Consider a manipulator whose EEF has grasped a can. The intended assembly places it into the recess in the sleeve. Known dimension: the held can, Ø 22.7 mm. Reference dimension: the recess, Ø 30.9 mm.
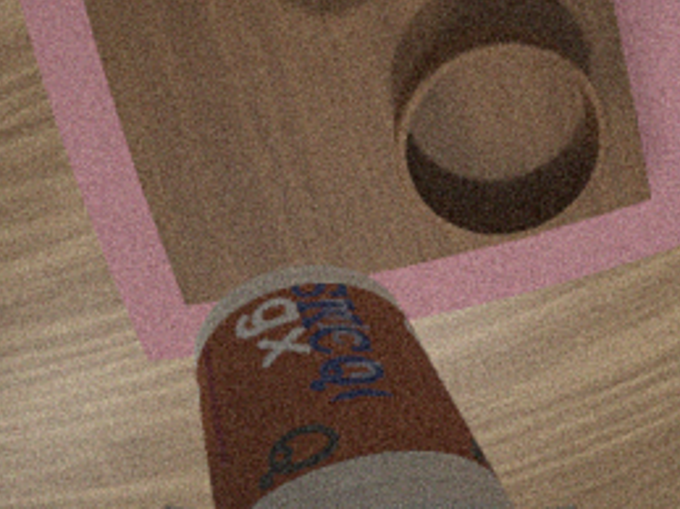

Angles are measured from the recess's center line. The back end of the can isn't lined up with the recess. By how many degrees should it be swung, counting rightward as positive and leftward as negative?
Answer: -16°
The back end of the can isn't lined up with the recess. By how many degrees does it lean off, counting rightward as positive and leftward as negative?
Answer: +16°
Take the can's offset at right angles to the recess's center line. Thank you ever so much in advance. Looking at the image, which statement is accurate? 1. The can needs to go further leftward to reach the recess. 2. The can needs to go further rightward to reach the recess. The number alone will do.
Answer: 2
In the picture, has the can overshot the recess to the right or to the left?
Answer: It has overshot to the left.
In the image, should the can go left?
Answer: No
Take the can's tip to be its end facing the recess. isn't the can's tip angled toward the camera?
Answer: yes
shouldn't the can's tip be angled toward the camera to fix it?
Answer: no
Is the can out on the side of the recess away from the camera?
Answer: Yes
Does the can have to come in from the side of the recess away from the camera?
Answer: Yes
